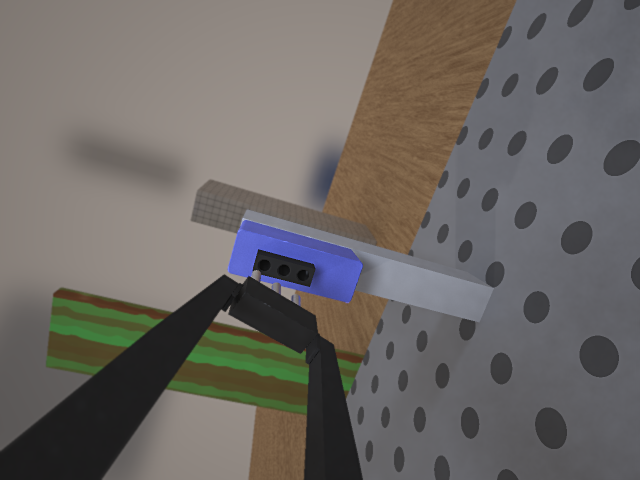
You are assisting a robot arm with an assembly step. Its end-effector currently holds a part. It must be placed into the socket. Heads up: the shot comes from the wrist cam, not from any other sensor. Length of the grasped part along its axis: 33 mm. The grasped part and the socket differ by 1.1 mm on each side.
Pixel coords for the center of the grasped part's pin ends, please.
(276, 286)
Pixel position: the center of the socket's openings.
(284, 270)
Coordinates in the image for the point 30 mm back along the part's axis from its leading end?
(274, 320)
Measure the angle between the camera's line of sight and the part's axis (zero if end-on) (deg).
29°
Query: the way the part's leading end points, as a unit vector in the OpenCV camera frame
[-0.08, -0.37, 0.92]
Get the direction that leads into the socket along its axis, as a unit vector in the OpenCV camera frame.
[-0.12, -0.23, 0.97]
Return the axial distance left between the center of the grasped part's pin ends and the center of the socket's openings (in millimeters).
32.2 mm
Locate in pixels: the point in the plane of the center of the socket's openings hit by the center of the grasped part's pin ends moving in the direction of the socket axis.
(276, 267)
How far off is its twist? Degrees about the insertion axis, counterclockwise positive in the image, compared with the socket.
-19
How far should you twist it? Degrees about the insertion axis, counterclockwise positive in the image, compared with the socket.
+19
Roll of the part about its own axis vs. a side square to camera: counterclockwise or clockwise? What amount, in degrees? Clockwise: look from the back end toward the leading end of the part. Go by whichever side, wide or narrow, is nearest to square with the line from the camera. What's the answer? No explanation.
Clockwise, 32°
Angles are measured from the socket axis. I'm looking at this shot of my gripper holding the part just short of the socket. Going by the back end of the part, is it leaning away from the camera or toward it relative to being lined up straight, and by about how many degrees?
Away from the camera, 8°
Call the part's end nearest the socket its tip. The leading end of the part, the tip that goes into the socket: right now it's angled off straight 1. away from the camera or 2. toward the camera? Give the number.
2
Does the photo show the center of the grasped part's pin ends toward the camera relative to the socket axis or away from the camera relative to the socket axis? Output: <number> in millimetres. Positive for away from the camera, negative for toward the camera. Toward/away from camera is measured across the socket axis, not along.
-2.5
